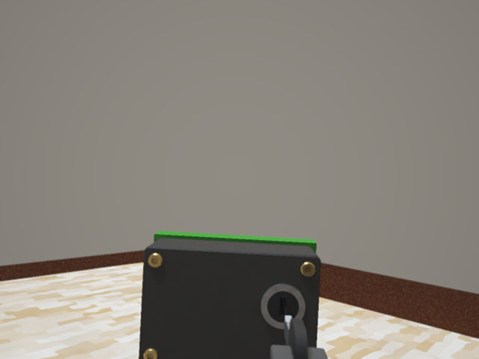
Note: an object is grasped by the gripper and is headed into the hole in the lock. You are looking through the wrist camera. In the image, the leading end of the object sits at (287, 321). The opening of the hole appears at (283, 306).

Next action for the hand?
It's lined up and straight, so guide it straight in.
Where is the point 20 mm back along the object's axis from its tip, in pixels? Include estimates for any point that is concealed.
(292, 342)
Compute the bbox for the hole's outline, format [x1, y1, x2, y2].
[279, 297, 286, 316]
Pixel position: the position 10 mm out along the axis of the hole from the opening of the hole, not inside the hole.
(284, 314)
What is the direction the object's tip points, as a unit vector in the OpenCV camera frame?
[0.04, 0.00, 1.00]
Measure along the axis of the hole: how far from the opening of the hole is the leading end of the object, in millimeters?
19 mm
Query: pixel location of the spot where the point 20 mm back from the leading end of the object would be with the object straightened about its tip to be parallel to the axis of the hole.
(291, 342)
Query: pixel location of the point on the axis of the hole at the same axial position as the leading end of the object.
(286, 322)
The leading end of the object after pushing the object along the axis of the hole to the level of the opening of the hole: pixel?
(283, 306)
